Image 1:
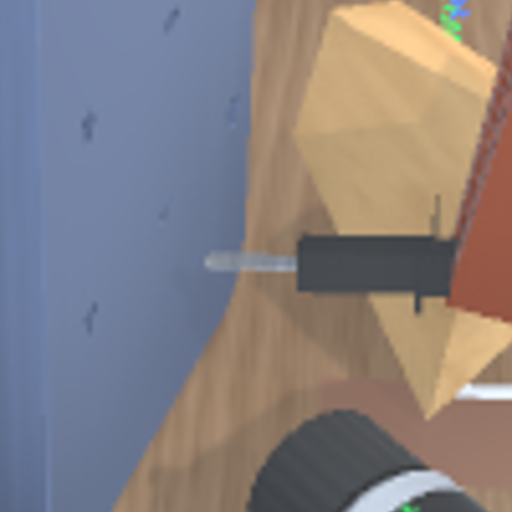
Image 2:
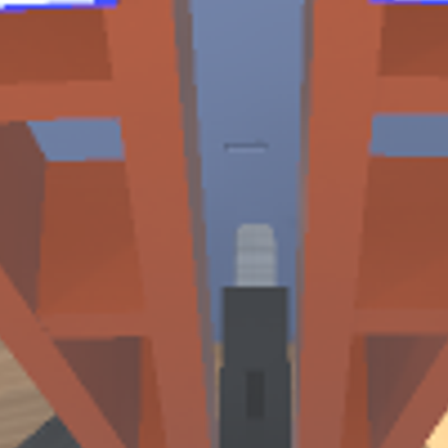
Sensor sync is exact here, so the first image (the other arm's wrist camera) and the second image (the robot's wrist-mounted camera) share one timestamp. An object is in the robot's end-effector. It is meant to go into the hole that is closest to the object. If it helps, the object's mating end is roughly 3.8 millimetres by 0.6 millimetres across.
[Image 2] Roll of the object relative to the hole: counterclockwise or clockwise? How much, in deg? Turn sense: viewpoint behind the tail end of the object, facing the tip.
Hard to tell from this view: somewhere between 28° clockwise and 10° counterclockwise. A closer look or another angle would help.

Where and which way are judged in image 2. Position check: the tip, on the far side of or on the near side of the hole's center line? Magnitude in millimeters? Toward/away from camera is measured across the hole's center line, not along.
6 mm to the far side

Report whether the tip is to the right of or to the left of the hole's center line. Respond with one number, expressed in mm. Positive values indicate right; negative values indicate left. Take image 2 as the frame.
3

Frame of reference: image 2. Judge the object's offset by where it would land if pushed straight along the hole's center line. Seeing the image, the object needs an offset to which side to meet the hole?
The left

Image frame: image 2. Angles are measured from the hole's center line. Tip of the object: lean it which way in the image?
Right

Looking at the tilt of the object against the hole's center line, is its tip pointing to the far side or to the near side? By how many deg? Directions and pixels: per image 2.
9° to the far side

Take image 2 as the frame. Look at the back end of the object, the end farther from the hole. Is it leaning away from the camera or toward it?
Toward it

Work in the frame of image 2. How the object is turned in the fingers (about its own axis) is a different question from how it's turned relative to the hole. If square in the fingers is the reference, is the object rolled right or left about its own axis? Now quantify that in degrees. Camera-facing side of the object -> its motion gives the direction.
Unclear from this view: somewhere between 26° left and 12° right. A closer look or another angle would help.
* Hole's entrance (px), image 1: (167, 209)
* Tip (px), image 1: (205, 261)
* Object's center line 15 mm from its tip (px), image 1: (329, 263)
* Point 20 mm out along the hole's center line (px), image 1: (328, 242)
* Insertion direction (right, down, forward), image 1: [-0.95, -0.18, 0.26]
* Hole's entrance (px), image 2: (246, 146)
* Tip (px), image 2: (255, 225)
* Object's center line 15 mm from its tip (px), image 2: (255, 333)
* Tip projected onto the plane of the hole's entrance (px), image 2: (264, 191)
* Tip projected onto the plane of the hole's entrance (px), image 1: (168, 253)

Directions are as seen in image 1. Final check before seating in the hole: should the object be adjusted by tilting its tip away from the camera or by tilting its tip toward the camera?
It should be adjusted by tilting its tip 8° away from the camera.

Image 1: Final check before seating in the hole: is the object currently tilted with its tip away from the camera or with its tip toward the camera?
It is tilted with its tip 8° toward the camera.
